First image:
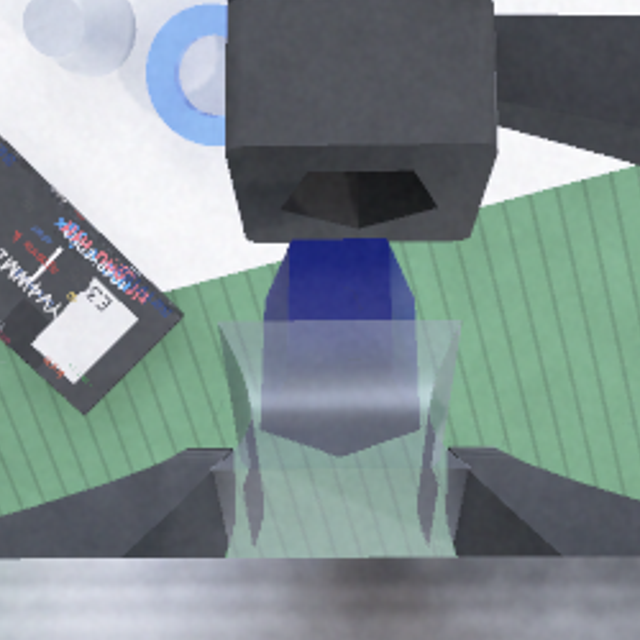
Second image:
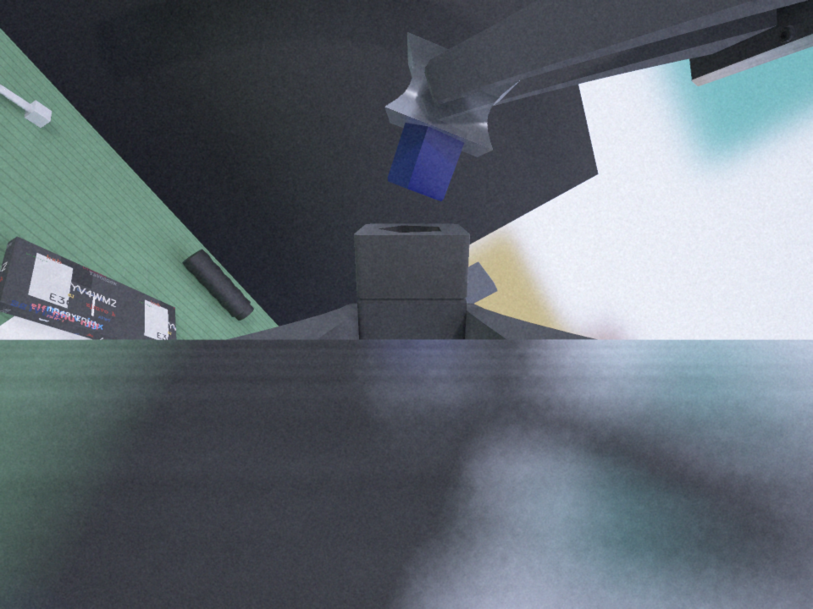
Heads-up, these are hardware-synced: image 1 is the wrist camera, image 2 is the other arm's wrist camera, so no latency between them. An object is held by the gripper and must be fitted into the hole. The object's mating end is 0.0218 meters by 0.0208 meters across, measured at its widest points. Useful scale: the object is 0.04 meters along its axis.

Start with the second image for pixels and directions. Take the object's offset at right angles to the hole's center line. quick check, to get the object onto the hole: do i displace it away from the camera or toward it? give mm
toward the camera, 3 mm
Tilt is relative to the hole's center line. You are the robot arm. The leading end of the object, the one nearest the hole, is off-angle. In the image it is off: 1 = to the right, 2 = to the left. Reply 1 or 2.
2
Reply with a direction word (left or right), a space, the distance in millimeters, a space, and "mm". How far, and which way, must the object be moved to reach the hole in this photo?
left 2 mm
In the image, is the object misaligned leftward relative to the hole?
No
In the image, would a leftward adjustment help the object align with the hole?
Yes
